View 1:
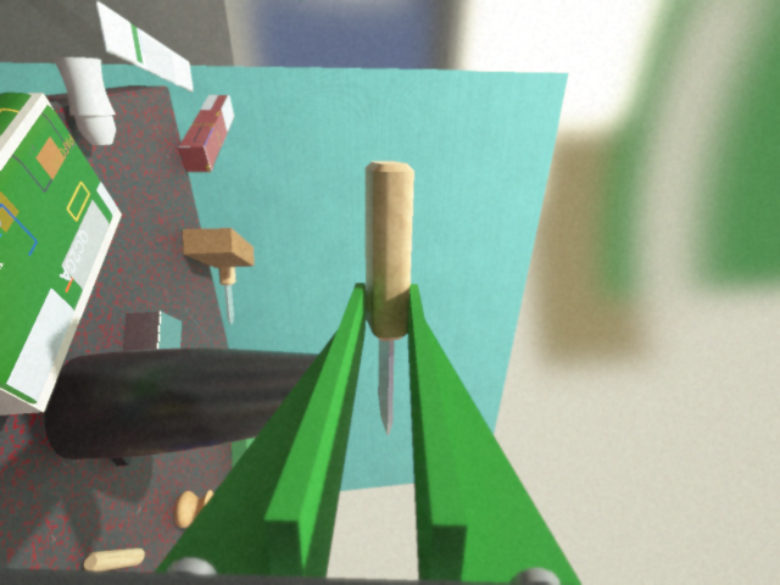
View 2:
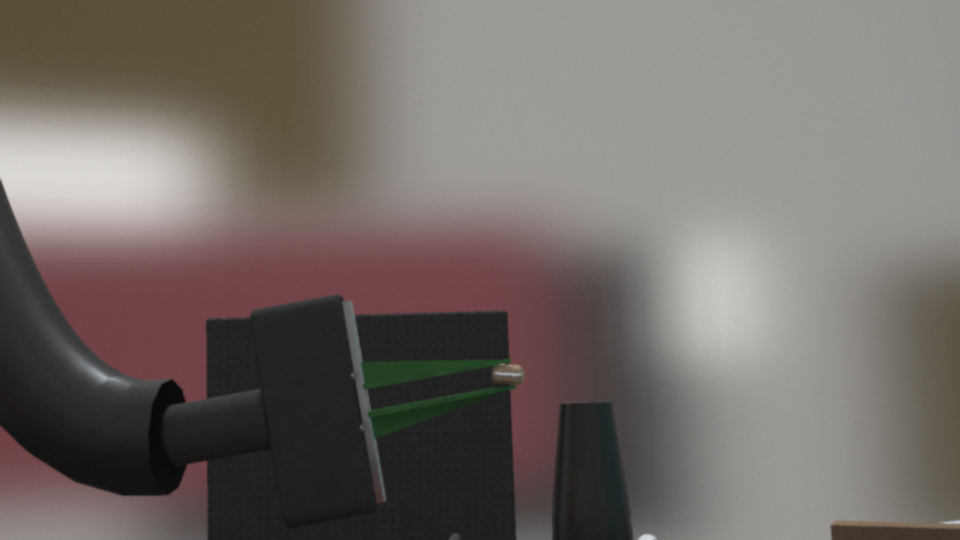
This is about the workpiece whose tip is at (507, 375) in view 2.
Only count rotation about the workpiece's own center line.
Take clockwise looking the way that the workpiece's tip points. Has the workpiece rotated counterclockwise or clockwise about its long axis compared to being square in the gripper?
counterclockwise
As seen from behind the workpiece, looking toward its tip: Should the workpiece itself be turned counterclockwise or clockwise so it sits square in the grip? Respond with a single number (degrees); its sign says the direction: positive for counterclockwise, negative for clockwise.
-14
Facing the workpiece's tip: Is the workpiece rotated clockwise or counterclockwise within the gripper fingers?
clockwise
